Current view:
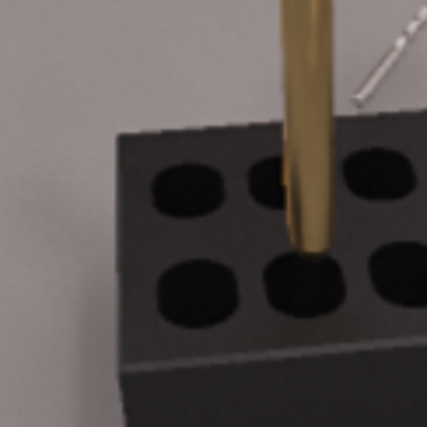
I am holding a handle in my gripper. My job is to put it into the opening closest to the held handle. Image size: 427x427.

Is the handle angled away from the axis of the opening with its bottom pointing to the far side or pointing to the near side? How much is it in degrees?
2 degrees to the near side
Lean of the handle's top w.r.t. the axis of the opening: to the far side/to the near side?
far side
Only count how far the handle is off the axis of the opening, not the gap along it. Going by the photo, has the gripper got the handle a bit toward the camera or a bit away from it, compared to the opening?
A bit away from the camera, 2 mm.
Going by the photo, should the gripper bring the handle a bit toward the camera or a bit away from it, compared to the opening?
A bit toward the camera, 2 mm.
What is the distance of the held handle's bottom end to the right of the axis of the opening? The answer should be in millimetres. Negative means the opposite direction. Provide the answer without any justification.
2
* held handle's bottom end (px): [312, 248]
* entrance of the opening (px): [304, 283]
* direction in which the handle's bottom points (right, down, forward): [0.03, 0.82, 0.57]
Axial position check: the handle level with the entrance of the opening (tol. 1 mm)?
no
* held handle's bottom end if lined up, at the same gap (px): [303, 254]
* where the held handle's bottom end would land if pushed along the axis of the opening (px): [312, 276]
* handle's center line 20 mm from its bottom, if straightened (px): [310, 158]
